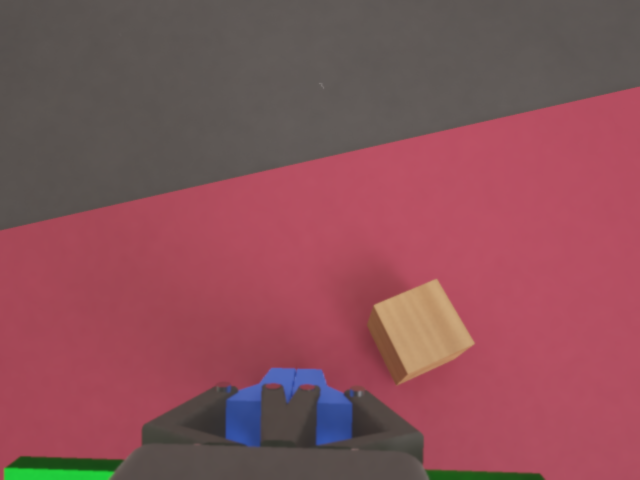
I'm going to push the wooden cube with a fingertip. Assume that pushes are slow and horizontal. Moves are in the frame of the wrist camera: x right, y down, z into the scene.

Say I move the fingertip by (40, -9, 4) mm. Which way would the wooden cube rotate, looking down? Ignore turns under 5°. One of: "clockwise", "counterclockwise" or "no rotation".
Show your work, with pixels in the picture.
The push goes from (295, 390) to (404, 360).
In the picture, it goes mostly right.
The center of mass is at (415, 333). Projected to the push's height, it's at (412, 338).
The push's line passes below the center of mass.
Pushing right, below the center of mass, turns it counterclockwise.
Answer: counterclockwise
